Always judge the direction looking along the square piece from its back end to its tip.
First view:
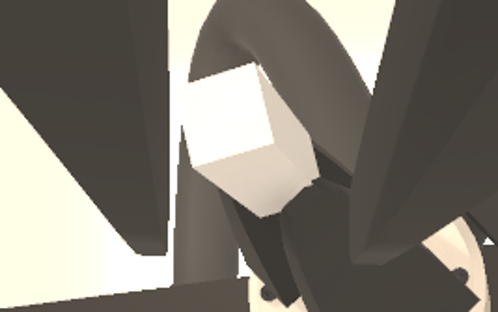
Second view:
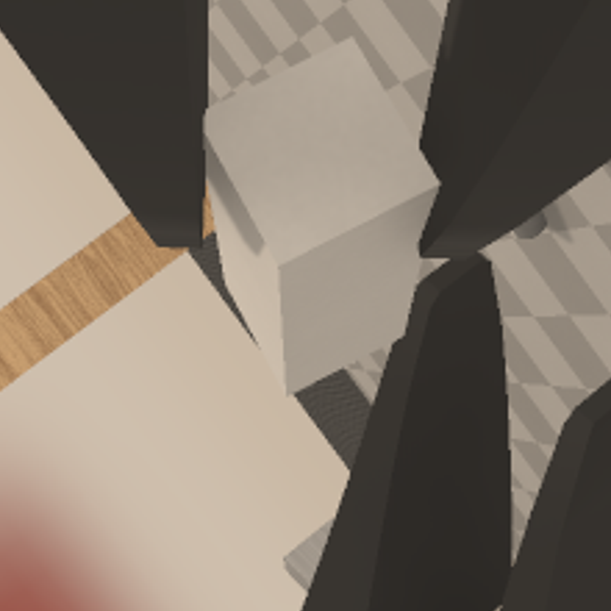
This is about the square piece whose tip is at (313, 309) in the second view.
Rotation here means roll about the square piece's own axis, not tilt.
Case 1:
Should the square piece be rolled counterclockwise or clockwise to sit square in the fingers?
clockwise
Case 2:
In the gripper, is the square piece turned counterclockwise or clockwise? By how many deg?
counterclockwise, 30°
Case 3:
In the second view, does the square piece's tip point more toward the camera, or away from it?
away
